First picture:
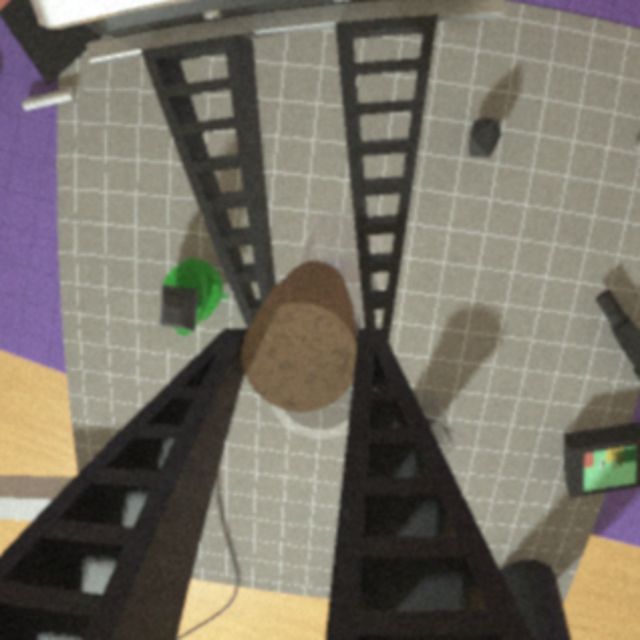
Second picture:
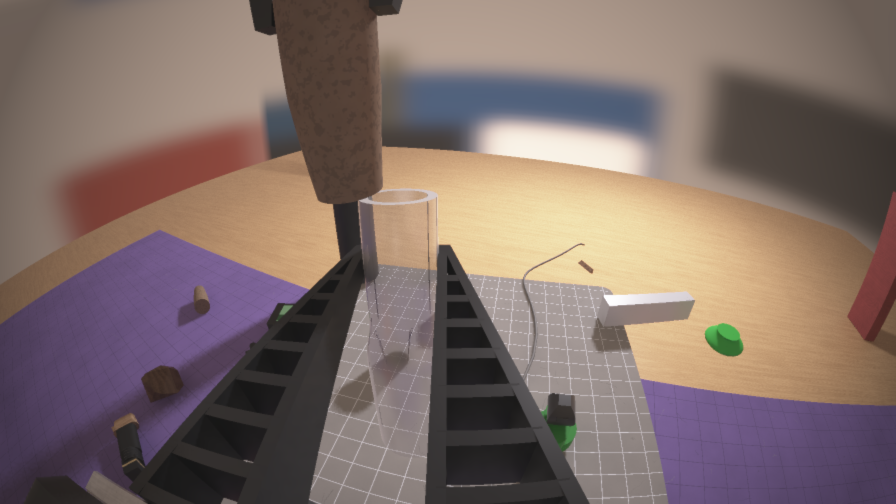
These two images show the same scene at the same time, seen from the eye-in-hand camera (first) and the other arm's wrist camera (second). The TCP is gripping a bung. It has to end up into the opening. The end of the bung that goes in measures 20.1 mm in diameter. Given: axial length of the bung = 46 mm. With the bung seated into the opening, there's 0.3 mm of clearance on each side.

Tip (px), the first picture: [315, 291]
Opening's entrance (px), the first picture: [317, 400]
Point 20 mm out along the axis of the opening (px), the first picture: [310, 444]
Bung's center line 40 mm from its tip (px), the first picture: [301, 347]
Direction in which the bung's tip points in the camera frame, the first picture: [-0.03, -0.34, 0.94]
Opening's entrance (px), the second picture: [397, 195]
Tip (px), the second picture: [349, 190]
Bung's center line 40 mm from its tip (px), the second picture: [325, 14]
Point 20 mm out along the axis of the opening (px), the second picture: [396, 137]
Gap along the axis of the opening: 9.3 mm
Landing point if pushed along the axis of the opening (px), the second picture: [352, 229]
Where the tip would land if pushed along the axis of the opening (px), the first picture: [318, 275]

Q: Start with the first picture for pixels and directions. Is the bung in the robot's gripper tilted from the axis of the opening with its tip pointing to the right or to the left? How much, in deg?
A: 0 deg

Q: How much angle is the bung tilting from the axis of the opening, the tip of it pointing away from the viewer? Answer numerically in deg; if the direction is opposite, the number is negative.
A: 11

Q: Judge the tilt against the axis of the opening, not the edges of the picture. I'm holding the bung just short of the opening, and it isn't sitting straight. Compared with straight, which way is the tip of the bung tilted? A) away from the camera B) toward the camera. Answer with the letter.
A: A

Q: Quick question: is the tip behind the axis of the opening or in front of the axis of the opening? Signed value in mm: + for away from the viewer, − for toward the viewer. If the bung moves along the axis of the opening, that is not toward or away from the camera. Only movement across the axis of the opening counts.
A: -38.6

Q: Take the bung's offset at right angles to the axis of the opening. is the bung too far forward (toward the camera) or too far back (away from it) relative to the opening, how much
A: too far forward, 38.6 mm
